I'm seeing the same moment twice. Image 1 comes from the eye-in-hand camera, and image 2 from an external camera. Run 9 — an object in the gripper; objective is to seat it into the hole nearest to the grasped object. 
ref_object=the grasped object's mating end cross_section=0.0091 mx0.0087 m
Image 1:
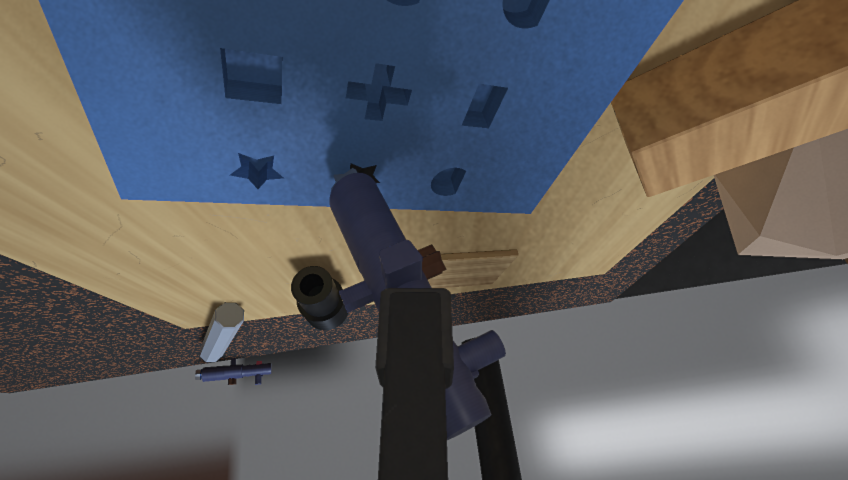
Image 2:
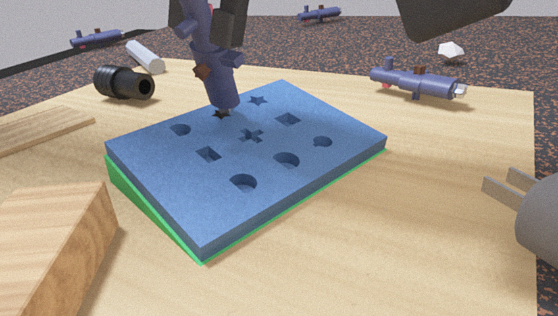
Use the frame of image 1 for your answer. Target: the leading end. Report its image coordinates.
[345, 179]
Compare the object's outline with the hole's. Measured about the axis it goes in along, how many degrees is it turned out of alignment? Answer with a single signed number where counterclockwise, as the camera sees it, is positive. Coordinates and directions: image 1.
+16 degrees
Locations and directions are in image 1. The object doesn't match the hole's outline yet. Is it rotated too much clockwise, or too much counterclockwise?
It's rotated too much counterclockwise.
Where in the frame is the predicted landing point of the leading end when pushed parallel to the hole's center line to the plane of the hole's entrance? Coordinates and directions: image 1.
[344, 176]
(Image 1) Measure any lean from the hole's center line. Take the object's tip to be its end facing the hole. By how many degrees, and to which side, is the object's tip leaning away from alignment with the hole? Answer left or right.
15 degrees, left
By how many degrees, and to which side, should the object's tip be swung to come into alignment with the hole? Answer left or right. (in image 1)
15 degrees, right
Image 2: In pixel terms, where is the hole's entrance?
[221, 114]
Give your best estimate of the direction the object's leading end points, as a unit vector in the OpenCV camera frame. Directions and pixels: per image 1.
[-0.44, -0.77, 0.46]
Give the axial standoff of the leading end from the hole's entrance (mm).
1.3 mm
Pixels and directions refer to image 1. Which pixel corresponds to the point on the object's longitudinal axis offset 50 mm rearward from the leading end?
[434, 360]
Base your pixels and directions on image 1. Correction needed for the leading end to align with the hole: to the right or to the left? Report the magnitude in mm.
right, 4.0 mm
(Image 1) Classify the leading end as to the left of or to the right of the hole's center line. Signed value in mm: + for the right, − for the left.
-4.0
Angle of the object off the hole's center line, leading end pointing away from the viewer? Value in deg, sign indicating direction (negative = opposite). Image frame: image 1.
-4
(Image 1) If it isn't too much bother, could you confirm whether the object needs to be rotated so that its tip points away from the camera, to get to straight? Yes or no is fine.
Yes
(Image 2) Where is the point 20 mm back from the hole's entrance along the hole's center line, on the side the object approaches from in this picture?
[220, 79]
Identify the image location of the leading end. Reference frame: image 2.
[227, 109]
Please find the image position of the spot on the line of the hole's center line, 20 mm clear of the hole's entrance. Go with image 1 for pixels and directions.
[369, 239]
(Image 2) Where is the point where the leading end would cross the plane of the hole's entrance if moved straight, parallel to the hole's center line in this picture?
[227, 111]
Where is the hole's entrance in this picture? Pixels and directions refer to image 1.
[361, 176]
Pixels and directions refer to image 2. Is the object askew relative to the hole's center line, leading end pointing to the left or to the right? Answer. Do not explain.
right
